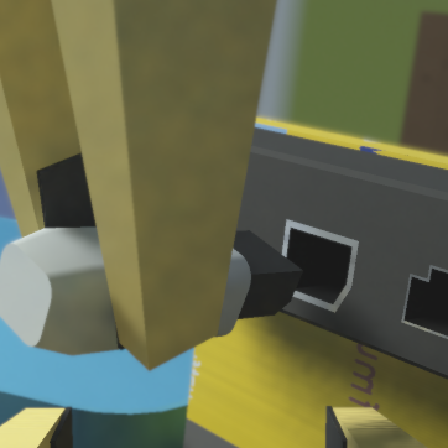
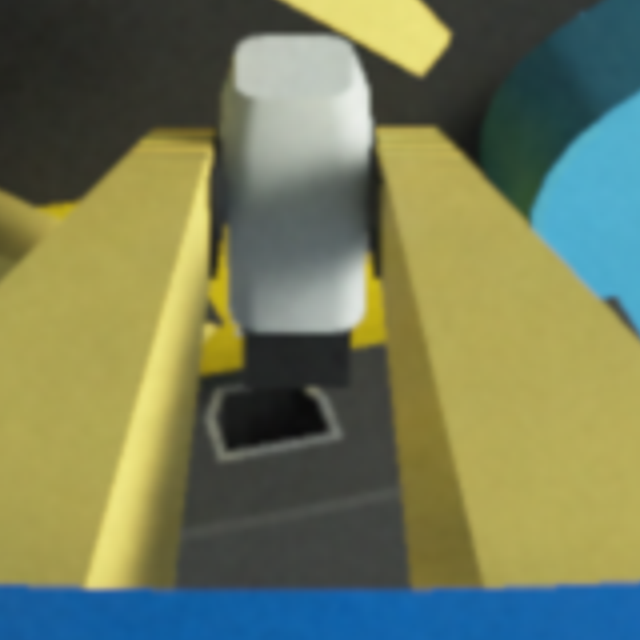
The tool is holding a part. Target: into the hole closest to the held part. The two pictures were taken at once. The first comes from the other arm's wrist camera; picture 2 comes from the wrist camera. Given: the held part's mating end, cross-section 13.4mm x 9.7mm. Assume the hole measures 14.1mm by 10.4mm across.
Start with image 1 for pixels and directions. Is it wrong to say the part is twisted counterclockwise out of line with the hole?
Yes

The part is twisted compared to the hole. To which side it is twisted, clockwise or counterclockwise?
Clockwise

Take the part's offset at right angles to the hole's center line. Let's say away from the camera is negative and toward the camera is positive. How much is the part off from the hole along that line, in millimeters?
-4.5 mm

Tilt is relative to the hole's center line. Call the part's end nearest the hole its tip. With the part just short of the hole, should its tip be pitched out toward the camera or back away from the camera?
Out toward the camera
